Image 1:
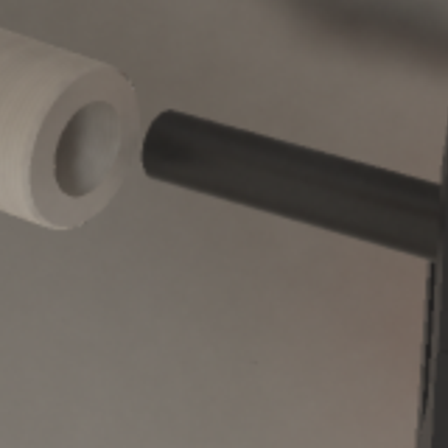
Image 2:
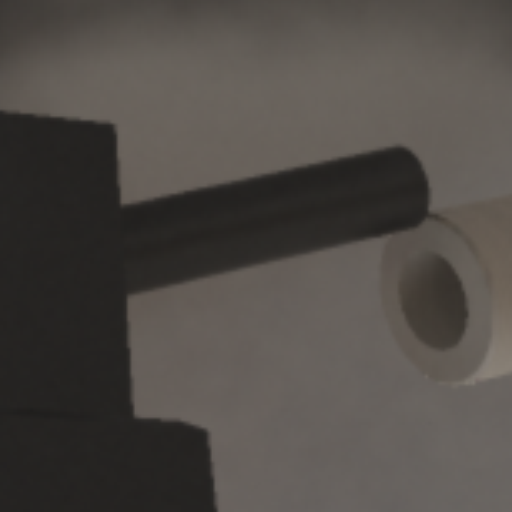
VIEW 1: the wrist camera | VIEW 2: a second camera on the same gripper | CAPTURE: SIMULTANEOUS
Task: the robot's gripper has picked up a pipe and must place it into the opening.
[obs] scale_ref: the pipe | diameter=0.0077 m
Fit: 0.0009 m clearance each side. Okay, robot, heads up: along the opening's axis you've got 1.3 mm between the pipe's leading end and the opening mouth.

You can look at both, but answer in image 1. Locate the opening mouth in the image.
(89, 149)
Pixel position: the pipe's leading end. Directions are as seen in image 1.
(164, 145)
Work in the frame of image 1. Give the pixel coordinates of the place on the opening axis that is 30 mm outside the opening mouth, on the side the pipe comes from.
(386, 253)
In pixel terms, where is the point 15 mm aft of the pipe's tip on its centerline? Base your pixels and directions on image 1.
(294, 182)
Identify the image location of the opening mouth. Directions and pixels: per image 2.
(431, 300)
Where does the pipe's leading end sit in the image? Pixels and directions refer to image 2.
(403, 187)
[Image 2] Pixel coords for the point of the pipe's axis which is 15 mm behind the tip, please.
(253, 221)
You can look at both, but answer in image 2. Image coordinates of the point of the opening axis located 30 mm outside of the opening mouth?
(132, 369)
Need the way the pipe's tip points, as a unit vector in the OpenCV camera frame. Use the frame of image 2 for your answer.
[0.95, -0.22, 0.22]
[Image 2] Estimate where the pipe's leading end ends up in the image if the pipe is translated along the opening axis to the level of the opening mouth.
(414, 185)
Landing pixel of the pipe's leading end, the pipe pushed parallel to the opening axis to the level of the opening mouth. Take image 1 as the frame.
(153, 141)
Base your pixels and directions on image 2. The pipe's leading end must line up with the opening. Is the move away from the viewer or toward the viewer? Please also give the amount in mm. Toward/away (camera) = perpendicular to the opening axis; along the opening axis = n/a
1.4 mm away
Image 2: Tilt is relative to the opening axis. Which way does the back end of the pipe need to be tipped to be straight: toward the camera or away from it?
The back end needs to be tipped toward the camera.
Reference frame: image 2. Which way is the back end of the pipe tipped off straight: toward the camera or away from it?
The back end is tipped away from the camera.
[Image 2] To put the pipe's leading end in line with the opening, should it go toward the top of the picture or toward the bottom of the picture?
down
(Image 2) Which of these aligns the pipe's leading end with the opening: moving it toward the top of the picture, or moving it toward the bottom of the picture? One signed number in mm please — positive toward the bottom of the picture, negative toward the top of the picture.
10.6
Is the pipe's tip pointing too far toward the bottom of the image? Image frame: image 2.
No
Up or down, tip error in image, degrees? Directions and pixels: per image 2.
Up 2°
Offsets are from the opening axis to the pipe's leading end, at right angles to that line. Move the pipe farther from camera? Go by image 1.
No
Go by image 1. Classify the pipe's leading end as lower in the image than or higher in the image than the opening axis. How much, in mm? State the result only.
2.8 mm higher
